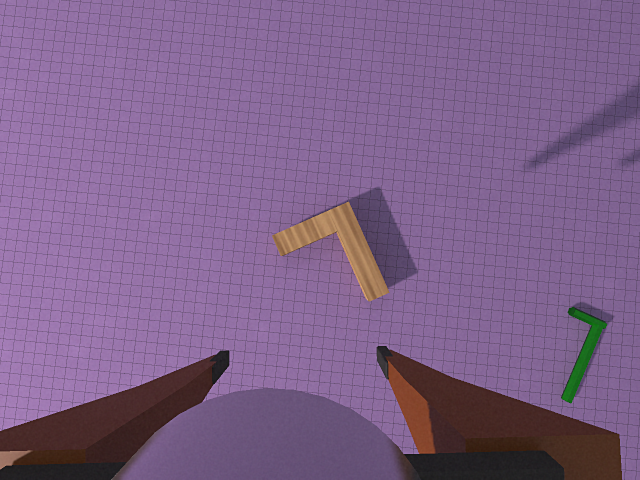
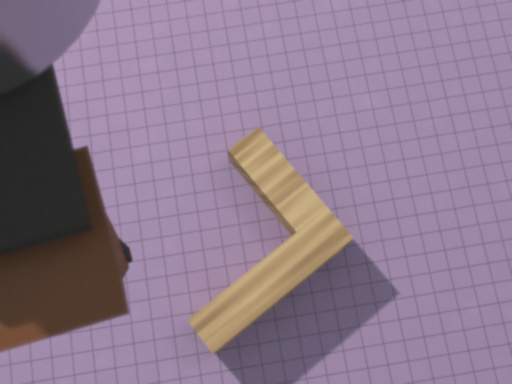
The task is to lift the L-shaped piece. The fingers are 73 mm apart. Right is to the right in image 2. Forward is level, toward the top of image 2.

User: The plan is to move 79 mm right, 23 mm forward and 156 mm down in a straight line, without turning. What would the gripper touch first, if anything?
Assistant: The L-shaped piece
